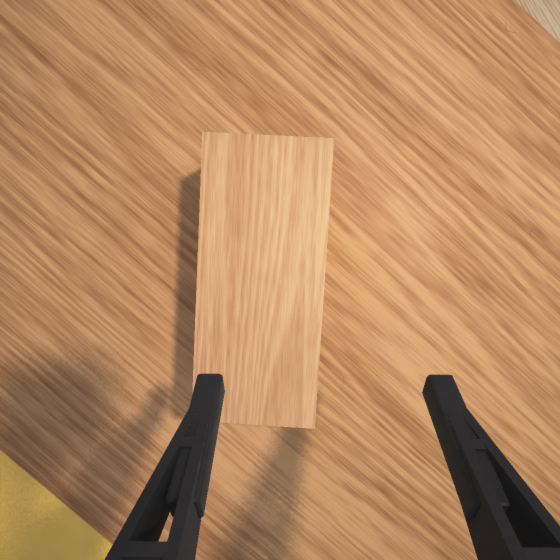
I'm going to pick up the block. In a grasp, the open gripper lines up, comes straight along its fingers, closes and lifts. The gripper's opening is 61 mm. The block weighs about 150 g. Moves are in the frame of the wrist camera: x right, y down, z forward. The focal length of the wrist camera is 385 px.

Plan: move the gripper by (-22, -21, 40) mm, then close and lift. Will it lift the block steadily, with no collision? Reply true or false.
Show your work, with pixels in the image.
Open fingertips: (184, 306) and (332, 306)
Their height above the table: 40 mm
Way in: clear.
The fingers overlap it by 4 mm from their tips.
Width at the pads: 51 mm
Once gripped, the pads press on it about 5° from head-on.
Weight: about 150 g
Center of mass: (263, 280)
The pads can hold that.
Answer: true

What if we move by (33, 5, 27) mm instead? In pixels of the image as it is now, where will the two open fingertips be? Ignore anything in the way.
(320, 376) and (484, 377)

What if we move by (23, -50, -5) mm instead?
(299, 218) and (509, 217)

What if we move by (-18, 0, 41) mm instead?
(193, 356) and (341, 356)

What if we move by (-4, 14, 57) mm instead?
(234, 380) and (368, 380)

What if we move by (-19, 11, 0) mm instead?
(163, 418) and (362, 420)

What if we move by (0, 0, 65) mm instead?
(243, 346) and (372, 346)
